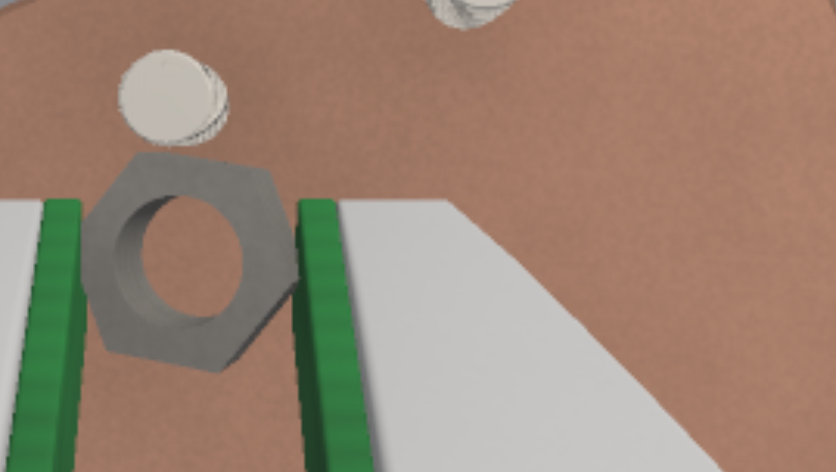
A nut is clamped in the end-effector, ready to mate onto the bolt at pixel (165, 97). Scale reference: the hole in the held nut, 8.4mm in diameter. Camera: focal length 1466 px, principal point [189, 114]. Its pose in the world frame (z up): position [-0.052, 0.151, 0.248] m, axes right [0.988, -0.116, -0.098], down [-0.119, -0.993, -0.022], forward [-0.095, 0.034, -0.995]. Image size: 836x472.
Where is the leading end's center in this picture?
[201, 254]

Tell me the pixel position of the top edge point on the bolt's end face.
[165, 50]

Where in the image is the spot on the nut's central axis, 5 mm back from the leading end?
[184, 259]

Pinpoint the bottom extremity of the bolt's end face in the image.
[165, 144]

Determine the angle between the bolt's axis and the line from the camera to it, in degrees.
7 deg

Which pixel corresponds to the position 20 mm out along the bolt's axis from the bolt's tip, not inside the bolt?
[131, 87]

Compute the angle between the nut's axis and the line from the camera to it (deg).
14 deg

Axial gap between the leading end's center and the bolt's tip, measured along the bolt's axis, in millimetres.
Unclear when looking along the axis: about 15 to 28 mm. A look from the side would settle it.

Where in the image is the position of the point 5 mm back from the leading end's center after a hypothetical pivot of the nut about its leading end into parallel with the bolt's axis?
[194, 259]

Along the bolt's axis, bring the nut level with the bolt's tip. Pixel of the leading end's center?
[223, 236]

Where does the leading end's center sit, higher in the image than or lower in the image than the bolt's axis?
lower

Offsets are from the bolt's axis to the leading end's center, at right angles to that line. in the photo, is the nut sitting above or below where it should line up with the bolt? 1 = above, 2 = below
2

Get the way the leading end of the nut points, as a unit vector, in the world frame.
[0.14, -0.01, -0.99]

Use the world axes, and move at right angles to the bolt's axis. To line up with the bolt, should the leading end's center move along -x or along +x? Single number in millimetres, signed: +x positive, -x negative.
-3.4

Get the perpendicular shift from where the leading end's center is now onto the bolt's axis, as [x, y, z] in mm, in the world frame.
[-3.4, 11.7, 0.0]

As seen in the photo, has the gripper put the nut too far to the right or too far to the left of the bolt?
It has put it too far to the right.

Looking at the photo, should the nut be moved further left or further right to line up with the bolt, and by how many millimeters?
Further left, 4.8 mm

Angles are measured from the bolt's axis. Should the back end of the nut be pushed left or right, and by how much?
Right, 8°

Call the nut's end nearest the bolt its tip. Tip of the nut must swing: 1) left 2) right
1
